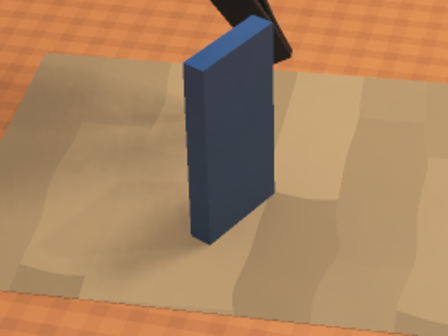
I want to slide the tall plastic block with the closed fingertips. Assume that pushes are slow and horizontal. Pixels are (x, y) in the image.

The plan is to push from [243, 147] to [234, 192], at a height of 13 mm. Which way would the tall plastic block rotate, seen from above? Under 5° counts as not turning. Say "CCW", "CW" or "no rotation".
CW
